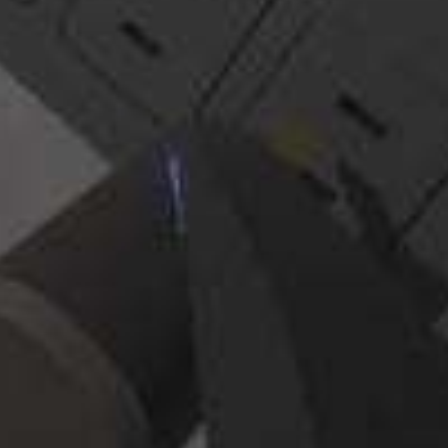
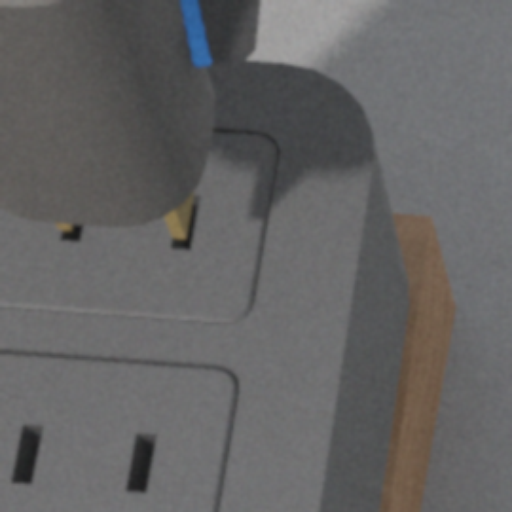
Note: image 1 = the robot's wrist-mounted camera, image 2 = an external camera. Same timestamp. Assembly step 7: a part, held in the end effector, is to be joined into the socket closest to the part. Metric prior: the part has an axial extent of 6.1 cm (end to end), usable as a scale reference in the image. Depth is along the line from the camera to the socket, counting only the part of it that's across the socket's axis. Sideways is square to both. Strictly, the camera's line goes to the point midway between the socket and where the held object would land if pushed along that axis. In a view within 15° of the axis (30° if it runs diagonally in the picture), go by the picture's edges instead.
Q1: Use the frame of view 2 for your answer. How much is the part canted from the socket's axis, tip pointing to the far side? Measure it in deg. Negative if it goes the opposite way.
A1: 0
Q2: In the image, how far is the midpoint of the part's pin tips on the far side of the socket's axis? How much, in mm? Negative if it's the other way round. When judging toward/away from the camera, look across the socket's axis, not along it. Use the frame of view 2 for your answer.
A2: -4.9
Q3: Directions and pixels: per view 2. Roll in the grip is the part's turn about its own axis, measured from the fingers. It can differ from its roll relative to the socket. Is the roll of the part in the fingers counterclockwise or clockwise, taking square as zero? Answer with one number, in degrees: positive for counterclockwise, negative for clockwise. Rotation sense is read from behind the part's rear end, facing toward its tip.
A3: -14
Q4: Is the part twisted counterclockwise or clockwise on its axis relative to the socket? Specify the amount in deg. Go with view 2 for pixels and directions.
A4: 0 degrees
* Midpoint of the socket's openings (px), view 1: (336, 150)
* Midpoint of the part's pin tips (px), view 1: (275, 168)
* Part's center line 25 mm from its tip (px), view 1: (191, 252)
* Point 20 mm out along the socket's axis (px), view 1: (282, 211)
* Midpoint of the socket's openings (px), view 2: (130, 218)
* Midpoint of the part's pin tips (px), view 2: (127, 211)
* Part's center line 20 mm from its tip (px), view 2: (89, 118)
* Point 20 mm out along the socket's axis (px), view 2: (93, 129)
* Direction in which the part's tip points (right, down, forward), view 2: [-0.03, 0.40, 0.92]
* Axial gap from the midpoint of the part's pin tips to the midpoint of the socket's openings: 9.7 mm
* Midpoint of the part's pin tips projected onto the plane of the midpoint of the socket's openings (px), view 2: (144, 252)
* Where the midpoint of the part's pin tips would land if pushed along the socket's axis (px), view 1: (301, 141)
